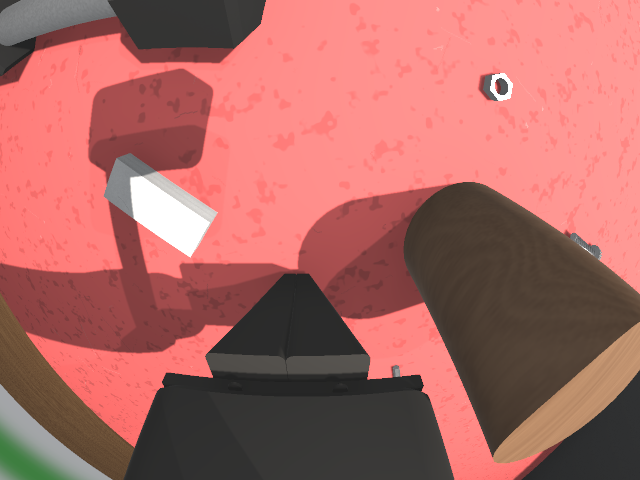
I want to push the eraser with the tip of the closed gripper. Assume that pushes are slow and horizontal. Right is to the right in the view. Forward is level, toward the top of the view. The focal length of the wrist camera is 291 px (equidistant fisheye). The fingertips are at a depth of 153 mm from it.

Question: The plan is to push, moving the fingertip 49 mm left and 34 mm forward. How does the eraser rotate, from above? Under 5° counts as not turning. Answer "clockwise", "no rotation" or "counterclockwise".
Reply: no rotation

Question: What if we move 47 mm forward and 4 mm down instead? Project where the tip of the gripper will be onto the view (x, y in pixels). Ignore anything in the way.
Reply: [294, 197]

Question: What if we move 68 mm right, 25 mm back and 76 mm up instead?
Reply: [455, 425]
